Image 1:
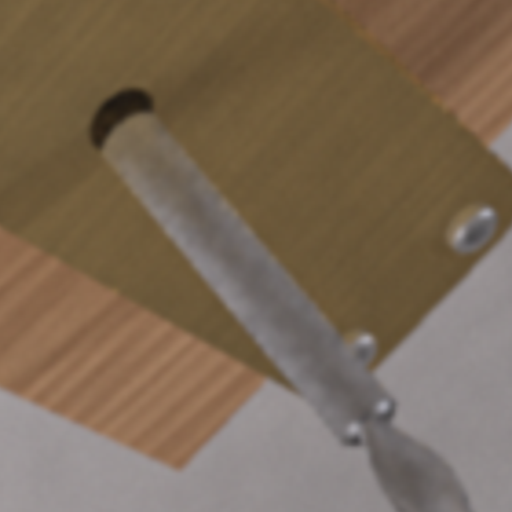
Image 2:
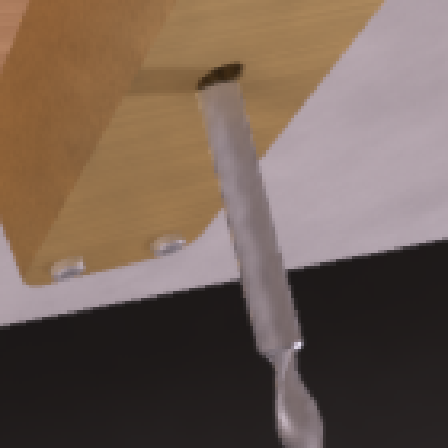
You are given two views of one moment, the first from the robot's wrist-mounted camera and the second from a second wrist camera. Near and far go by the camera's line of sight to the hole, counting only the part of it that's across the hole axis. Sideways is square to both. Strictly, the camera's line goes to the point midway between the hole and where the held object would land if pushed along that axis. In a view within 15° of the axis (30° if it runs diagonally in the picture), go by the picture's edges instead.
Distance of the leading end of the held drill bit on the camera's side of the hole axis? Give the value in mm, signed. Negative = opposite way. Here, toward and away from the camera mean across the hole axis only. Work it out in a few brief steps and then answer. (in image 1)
Image 1: leading end at (125, 131), hole at (121, 119)
Image 2: leading end at (217, 85), hole at (221, 77)
Let g be the gap along the axis, d the offset away from image 1's camera, and s the offset to the right in image 1
s ≈ -0.4 mm
In image 1 it looks 0.8 mm out along the axis: 0.77 g + 0.64 d = 0.8
In image 2 it looks -0.7 mm across the axis (right is positive): -0.66 d + 0.75 s = -0.7
Solving: g = 0.5 mm, d = 0.6 mm
Final answer: -0.6
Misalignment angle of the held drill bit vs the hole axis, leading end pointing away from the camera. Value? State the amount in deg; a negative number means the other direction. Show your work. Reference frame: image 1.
Leading end at (125, 131)
30 mm back along its center line: (404, 466)
If it were straight, that would be at (387, 427)
The difference has a component of 51.0 px further from the camera
At about 7.94 px/mm, that's 51.0 / 7.94 = 6.4 mm
Its tail end leans asin(6.4 / 30) = 12° that way, so its leading end points nearer to the camera
Final answer: -12
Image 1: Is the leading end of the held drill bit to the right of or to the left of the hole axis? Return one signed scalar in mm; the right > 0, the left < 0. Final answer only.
-0.4
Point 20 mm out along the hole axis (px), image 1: (289, 307)
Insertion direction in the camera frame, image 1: [-0.53, -0.66, 0.54]
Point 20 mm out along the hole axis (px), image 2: (299, 259)
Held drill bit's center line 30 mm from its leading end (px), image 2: (289, 384)
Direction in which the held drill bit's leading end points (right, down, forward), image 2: [-0.23, -0.97, 0.06]
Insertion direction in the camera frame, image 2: [-0.34, -0.91, 0.23]
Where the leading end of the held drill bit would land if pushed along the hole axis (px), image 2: (215, 81)
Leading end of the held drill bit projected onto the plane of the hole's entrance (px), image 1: (121, 127)
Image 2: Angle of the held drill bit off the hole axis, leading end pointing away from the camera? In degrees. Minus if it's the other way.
-8
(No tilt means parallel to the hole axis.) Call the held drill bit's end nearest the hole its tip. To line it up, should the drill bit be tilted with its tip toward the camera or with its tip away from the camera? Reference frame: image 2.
Tilt it 8° with its tip away from the camera.
